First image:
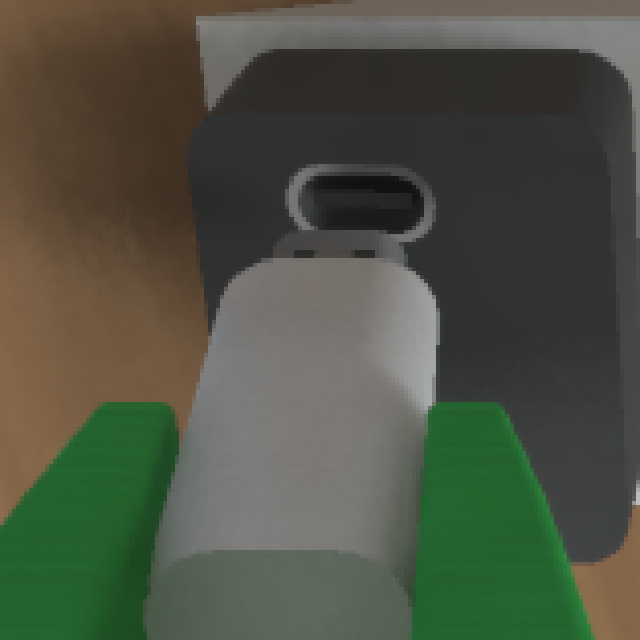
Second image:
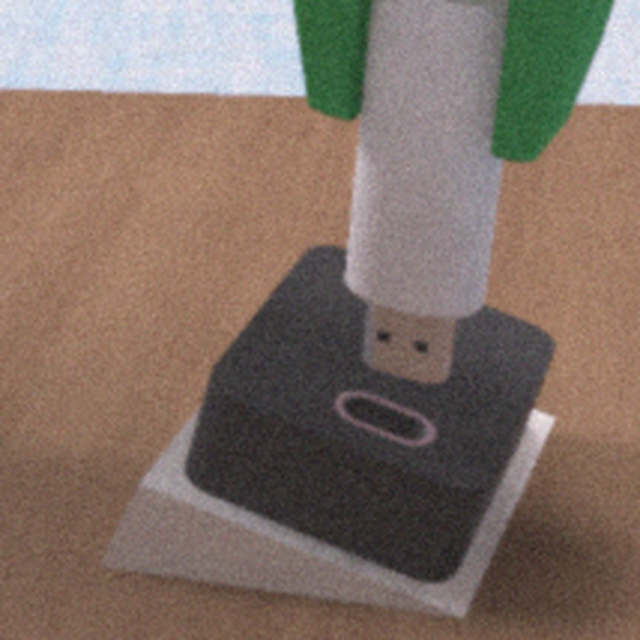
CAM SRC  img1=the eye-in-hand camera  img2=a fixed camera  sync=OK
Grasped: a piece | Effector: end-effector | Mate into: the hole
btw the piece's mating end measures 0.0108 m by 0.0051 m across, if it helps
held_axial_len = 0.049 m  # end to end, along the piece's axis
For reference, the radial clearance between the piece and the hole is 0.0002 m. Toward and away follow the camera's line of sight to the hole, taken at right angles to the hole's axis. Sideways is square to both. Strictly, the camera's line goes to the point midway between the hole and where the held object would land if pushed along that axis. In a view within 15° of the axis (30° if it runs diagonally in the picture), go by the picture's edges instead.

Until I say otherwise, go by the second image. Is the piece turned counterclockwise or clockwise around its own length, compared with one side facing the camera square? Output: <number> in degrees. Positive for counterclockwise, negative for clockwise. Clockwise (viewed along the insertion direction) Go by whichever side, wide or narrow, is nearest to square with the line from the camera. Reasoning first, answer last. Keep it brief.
Across its leading end, its midline runs from (365, 356) to (447, 378)
Square to the camera, that would run from (362, 362) to (449, 372)
So it's rolled about 17° clockwise
Answer: -17

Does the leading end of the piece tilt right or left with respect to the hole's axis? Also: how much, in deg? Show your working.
Leading end at (406, 367)
30 mm back along its center line: (431, 143)
If it were straight, that would be at (477, 156)
The difference has a component of 47.5 px left
At about 8.73 px/mm, that's 47.5 / 8.73 = 5.4 mm
Its tail end leans asin(5.4 / 30) = 10° that way, so its leading end points right
Answer: 10 degrees right

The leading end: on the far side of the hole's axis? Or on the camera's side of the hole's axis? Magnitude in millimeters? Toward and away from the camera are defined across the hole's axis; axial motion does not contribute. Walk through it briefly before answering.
The second image: leading end at (406, 367), hole at (385, 418)
The first image: leading end at (339, 256), hole at (360, 203)
Let g be the gap along the axis, d the offset away from the second image's camera, and s the offset to the right in the second image
s ≈ 0.4 mm
In the second image it looks 6.6 mm out along the axis: 0.83 g + 0.55 d = 6.6
In the first image it looks 0.6 mm across the axis (right is positive): 0.63 d - 0.78 s = 0.6
Solving: g = 7.0 mm, d = 1.4 mm
Answer: 1.4 mm to the far side

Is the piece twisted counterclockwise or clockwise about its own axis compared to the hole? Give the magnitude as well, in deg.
4 degrees clockwise
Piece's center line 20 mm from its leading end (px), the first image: (319, 377)
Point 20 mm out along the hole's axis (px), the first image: (296, 316)
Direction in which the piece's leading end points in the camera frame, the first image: [-0.01, -0.37, 0.93]
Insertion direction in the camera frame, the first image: [0.17, -0.38, 0.91]
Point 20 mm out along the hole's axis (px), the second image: (430, 283)
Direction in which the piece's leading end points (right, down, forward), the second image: [-0.13, 0.89, 0.44]
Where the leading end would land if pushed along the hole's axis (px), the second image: (390, 413)
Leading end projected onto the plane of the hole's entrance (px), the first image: (360, 220)

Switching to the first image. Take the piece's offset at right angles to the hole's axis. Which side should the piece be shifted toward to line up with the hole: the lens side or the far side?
the lens side

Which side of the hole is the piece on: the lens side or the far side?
the far side
